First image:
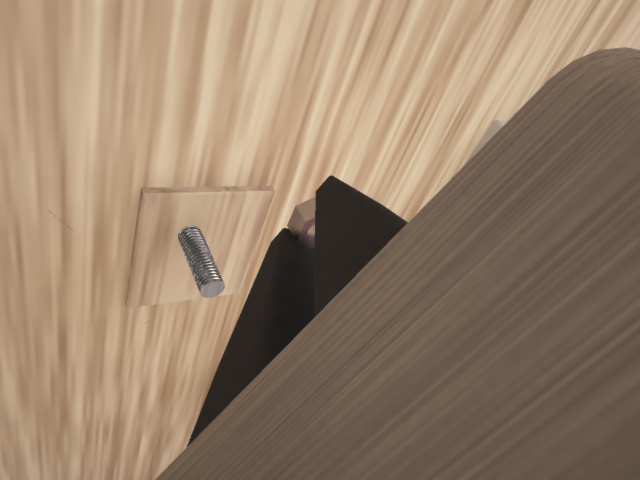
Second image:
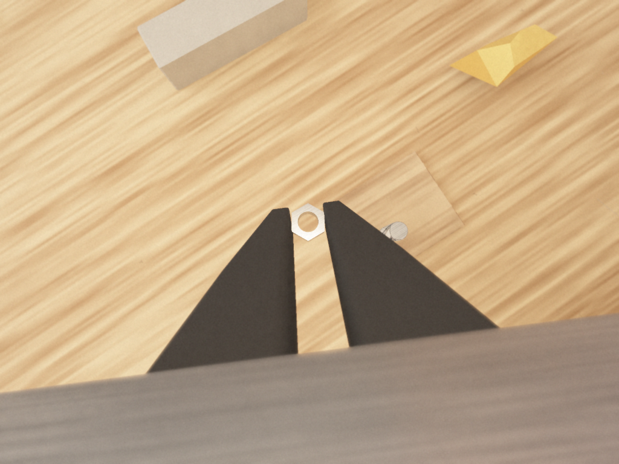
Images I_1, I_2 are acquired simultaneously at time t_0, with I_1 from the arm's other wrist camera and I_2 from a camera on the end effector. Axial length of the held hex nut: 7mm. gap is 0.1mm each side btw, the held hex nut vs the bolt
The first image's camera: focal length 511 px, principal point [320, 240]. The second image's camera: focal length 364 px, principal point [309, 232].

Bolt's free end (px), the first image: [213, 290]
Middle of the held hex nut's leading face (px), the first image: [309, 214]
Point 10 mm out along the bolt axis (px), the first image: [223, 315]
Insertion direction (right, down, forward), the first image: [-0.44, -0.68, 0.59]
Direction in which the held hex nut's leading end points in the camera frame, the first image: [-0.45, -0.69, 0.56]
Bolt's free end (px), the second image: [398, 230]
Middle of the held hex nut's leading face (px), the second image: [308, 224]
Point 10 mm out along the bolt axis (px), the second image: [405, 228]
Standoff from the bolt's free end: 1.9 mm
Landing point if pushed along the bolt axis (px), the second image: [308, 224]
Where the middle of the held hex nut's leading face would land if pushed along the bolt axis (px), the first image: [306, 210]
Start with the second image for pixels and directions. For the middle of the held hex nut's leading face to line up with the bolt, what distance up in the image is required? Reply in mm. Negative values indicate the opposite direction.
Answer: -2.6
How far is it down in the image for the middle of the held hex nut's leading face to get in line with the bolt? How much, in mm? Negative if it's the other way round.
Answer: +2.6
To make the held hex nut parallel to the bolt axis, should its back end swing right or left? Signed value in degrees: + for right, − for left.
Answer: 0
